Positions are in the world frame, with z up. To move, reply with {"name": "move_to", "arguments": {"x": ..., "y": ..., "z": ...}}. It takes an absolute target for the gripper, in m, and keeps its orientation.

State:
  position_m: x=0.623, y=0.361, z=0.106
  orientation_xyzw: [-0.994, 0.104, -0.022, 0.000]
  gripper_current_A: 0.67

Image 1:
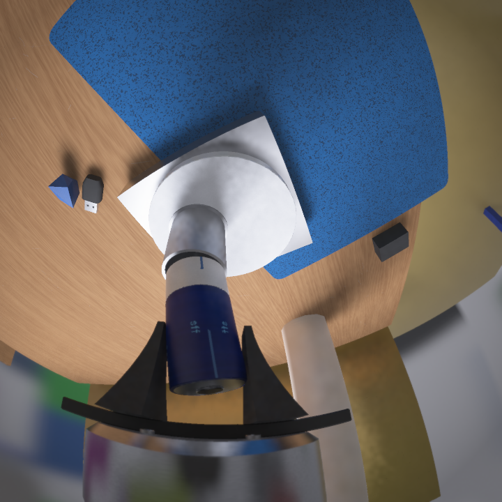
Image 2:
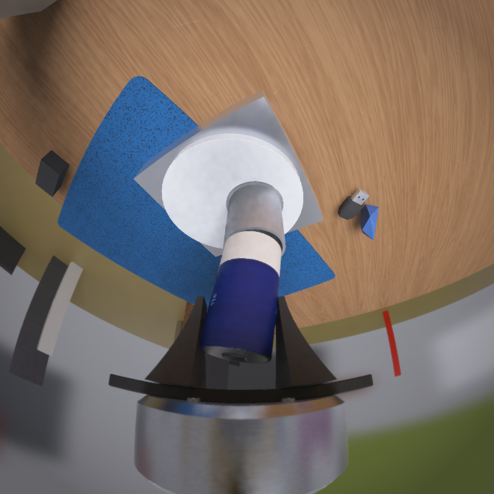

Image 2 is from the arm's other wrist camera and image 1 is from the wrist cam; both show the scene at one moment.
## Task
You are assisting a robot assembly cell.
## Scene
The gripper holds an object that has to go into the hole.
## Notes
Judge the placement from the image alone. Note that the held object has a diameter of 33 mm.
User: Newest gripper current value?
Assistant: 0.67 A
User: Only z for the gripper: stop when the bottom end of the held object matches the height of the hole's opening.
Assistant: {"name": "move_to", "arguments": {"x": 0.623, "y": 0.361, "z": 0.104}}
